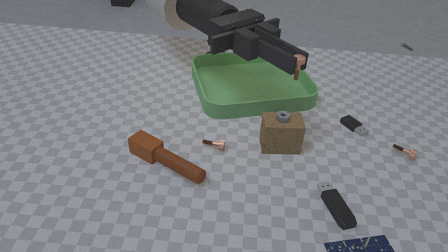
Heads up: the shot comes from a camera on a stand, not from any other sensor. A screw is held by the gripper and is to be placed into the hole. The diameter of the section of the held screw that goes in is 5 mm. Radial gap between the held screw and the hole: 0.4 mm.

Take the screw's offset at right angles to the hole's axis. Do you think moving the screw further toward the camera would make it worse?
No

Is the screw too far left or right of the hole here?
right

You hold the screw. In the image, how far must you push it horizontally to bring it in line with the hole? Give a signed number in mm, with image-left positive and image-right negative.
+5.6 mm
